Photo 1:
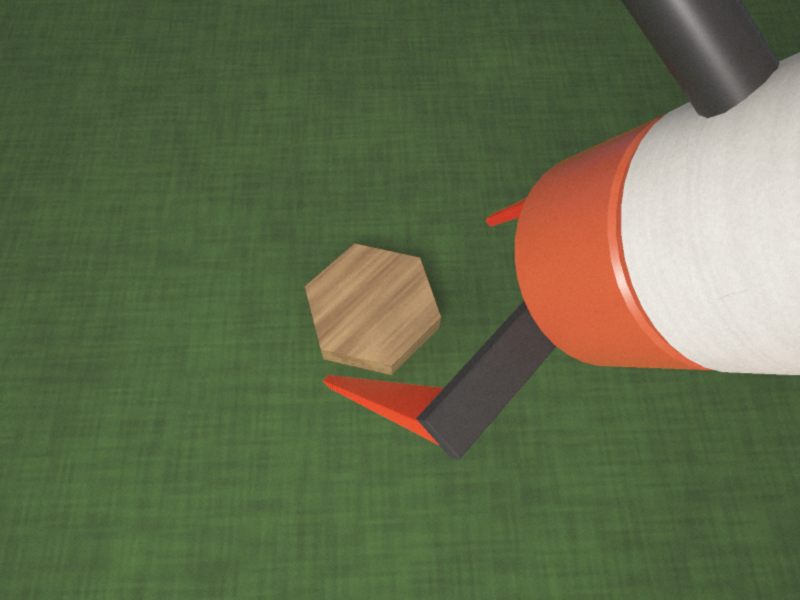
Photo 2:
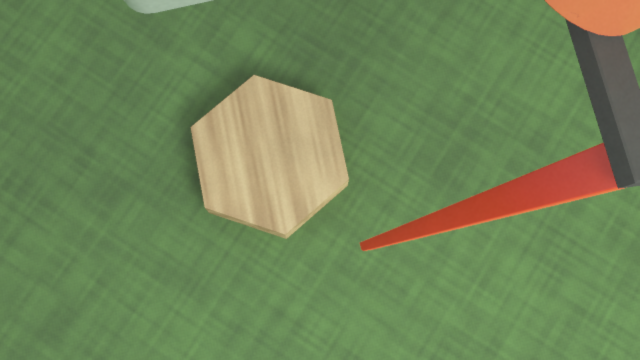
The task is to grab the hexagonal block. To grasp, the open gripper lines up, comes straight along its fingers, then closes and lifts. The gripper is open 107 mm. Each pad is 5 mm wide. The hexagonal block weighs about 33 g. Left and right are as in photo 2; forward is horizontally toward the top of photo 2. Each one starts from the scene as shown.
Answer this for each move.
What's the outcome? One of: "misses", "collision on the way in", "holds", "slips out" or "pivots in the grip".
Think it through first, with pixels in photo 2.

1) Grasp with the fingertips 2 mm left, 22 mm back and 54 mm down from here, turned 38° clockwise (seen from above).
Open fingertips: [272, 297] and [374, 89]
Their height above the table: 7 mm
Way in: clear.
The fingers overlap it by 11 mm from their tips.
They meet a corner or a slope.
That's too steep for friction to hold.
Answer: slips out

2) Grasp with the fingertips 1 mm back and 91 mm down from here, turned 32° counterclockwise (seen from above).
Open fingertips: [256, 93] and [403, 239]
Their height above the table: -31 mm
Way in: a finger hits the table at [443, 206].
Answer: collision on the way in
